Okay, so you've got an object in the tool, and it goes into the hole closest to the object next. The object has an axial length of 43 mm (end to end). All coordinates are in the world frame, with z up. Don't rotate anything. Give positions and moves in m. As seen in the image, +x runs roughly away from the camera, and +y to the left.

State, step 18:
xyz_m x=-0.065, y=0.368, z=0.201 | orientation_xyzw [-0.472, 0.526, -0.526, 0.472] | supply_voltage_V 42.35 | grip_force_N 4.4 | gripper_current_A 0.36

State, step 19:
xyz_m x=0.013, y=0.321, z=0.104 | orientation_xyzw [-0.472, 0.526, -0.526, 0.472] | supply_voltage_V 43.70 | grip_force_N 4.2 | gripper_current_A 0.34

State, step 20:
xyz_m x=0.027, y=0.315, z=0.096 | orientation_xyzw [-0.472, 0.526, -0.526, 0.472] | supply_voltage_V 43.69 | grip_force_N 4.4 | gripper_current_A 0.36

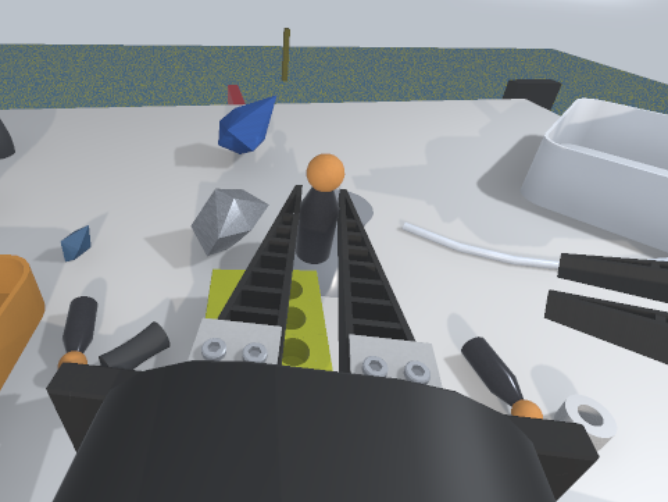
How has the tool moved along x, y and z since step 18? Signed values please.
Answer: x=0.092, y=-0.053, z=-0.105

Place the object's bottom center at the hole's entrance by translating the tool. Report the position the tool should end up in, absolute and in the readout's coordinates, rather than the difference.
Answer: x=0.022, y=0.319, z=0.043
